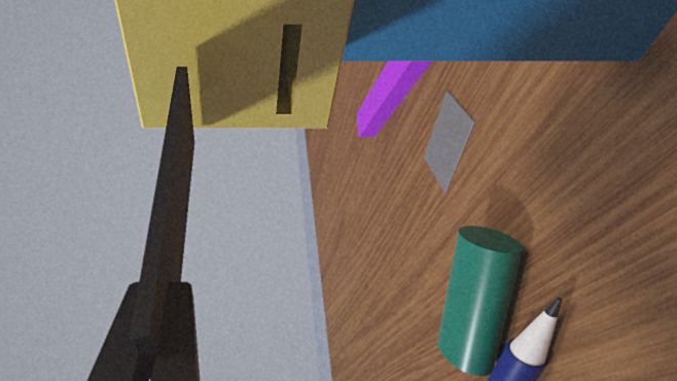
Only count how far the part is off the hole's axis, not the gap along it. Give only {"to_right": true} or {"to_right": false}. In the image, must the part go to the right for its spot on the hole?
{"to_right": true}
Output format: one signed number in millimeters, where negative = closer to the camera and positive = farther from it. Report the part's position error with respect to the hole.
8.4
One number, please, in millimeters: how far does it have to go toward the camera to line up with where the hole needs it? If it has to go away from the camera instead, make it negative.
+8.4 mm
